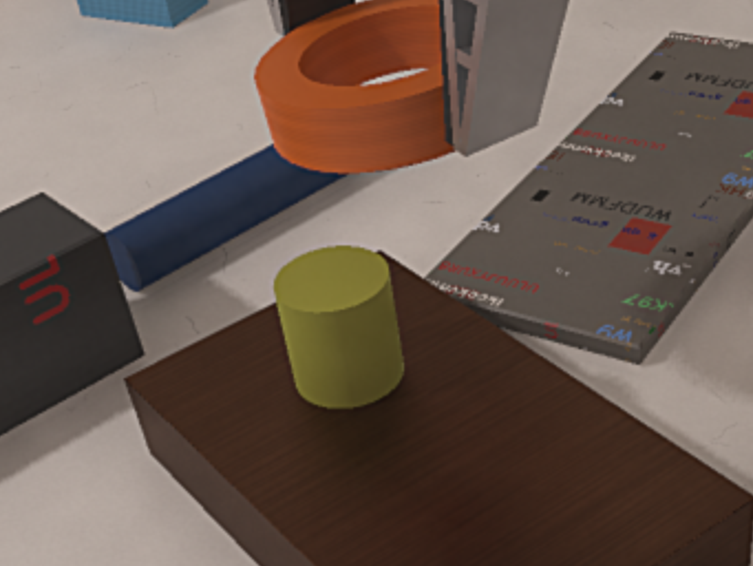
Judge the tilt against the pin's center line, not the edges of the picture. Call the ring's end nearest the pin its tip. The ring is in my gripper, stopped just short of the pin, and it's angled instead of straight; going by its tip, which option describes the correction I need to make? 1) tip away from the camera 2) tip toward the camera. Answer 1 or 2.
1
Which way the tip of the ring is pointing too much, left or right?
It points too much to the right.
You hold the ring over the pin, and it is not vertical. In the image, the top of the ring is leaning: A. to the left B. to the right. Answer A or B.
A
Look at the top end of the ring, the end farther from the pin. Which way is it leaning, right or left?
Left
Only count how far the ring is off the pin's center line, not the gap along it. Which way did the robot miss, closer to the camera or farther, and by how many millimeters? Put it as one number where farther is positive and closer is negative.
+11.5 mm
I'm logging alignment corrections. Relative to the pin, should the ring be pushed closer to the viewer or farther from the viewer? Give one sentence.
It should be pushed closer to the viewer.
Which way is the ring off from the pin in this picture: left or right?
right
